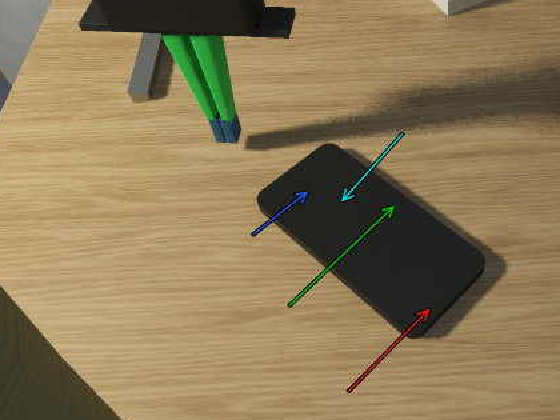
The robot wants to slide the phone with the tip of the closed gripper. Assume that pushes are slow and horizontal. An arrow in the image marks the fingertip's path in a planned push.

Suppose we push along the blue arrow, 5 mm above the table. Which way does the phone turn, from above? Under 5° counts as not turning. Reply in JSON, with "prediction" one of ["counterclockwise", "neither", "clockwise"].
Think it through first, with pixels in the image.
The push goes from [253, 234] to [306, 192].
In the image, it goes mostly right.
The center of mass is at [367, 231].
The push's line passes above the center of mass.
Pushing right, above the center of mass, turns it clockwise.
Answer: {"prediction": "clockwise"}
